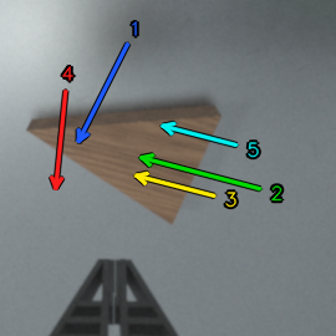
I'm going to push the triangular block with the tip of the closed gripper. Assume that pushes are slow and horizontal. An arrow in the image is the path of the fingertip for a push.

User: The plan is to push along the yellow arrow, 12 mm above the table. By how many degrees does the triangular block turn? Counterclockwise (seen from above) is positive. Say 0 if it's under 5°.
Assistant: -21
